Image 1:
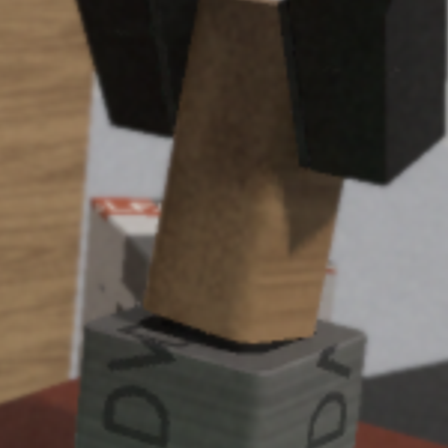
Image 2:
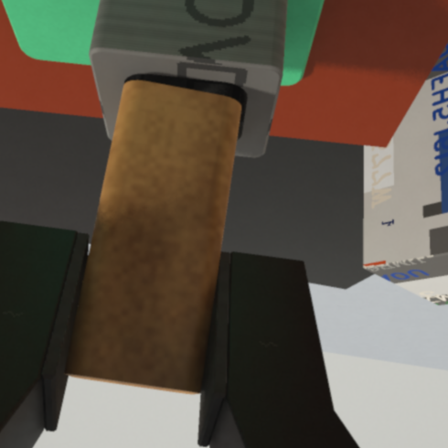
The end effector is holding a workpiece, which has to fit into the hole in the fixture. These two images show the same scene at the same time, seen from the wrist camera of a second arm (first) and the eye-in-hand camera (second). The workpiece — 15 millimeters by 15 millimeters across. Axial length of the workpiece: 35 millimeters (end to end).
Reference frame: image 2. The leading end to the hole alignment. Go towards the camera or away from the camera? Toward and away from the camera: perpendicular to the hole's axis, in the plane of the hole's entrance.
away
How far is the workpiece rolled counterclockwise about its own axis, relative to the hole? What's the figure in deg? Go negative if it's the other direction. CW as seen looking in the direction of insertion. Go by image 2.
-5
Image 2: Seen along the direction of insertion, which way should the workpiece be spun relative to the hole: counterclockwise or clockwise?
It should be spun counterclockwise.
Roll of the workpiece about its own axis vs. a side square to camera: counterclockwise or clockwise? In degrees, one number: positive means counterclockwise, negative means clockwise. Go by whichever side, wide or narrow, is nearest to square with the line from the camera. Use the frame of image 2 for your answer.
0
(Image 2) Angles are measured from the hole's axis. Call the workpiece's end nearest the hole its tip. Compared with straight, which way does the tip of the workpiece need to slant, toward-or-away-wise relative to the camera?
Away from the camera
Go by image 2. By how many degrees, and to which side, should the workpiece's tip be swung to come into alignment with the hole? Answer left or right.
2 degrees, left
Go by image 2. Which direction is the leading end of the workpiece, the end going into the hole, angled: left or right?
right
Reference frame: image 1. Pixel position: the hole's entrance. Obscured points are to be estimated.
(226, 327)
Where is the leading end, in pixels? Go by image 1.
(228, 320)
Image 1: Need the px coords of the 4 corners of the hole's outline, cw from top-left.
(126, 324), (204, 299), (326, 330), (252, 358)
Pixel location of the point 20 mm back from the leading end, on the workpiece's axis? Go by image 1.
(262, 141)
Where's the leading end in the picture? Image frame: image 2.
(180, 113)
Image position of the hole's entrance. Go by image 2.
(186, 111)
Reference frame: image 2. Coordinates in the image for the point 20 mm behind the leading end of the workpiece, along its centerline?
(154, 260)
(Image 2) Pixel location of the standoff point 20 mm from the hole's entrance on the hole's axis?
(167, 251)
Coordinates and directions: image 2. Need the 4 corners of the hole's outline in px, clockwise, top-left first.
(121, 70), (249, 84), (240, 145), (131, 133)
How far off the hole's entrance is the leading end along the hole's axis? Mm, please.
1.1 mm
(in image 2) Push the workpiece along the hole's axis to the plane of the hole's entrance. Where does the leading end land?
(181, 106)
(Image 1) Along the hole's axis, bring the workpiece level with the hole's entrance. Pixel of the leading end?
(227, 330)
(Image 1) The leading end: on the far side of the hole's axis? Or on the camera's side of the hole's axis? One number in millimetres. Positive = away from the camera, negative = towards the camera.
-1.2
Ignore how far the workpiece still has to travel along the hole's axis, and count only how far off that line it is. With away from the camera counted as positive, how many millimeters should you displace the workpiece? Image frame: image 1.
1.2 mm
